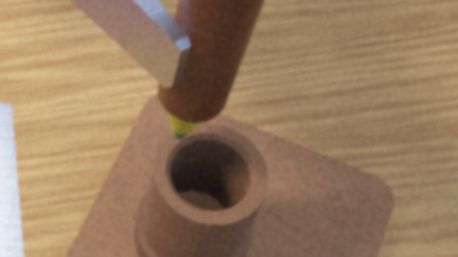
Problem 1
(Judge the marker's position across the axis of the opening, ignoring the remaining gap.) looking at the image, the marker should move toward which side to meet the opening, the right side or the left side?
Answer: the right side

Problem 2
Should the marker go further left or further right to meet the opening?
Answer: right

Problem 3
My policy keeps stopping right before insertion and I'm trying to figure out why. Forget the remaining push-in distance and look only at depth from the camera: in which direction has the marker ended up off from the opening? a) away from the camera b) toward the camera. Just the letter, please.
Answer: a

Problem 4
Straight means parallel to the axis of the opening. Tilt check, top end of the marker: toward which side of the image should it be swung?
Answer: Left

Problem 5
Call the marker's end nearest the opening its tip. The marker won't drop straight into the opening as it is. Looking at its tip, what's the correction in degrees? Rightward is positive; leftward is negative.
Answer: +2°
